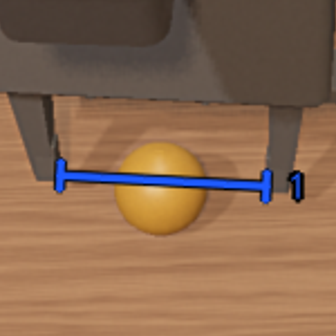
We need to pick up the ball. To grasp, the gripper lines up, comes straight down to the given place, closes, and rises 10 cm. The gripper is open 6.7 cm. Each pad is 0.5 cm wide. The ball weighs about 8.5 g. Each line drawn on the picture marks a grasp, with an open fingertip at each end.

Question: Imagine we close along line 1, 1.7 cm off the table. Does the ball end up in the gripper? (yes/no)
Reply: yes
